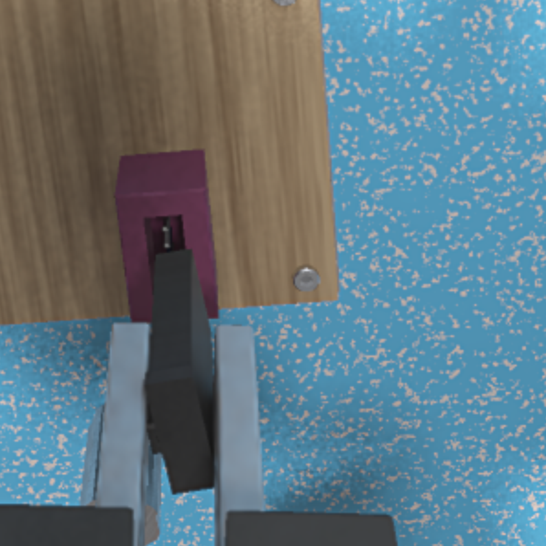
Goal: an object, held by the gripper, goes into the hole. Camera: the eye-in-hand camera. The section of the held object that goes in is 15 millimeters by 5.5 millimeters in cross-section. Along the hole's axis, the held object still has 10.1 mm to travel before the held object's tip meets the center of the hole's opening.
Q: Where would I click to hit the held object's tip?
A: [184, 293]
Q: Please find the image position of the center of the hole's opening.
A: [167, 259]
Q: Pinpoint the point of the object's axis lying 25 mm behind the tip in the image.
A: [182, 426]
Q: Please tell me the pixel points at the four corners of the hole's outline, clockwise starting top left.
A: [143, 217], [182, 214], [191, 300], [153, 302]
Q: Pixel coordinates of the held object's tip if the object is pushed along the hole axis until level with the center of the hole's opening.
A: [184, 252]
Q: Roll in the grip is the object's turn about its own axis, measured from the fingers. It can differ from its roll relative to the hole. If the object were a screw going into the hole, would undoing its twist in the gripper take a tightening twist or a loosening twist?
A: It would take a tightening twist of 12 degrees.
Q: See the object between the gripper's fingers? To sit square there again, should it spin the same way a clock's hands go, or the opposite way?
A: It should spin the same way as a clock's hands, by 12°.
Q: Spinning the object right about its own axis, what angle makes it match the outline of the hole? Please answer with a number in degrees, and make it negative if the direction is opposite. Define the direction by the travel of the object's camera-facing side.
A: 6
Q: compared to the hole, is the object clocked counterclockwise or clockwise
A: counterclockwise
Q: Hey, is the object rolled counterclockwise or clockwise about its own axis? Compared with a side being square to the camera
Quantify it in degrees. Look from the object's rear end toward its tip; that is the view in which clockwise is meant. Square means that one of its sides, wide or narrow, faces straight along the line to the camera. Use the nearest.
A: Counterclockwise, 12°
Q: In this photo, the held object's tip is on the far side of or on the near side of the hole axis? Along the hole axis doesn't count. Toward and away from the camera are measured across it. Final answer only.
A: Near side
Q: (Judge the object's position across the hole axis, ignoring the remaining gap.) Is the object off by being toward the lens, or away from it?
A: Toward the lens, 1.4 mm.
